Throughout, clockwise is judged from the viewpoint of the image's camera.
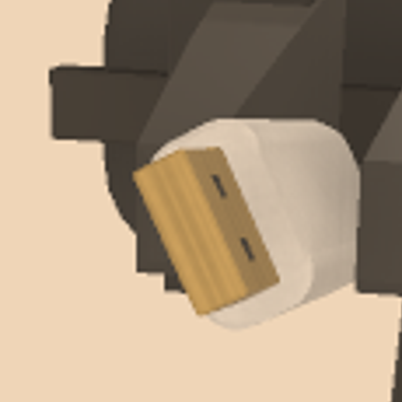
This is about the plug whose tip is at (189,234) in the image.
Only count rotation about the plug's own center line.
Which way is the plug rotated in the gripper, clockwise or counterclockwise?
Counterclockwise
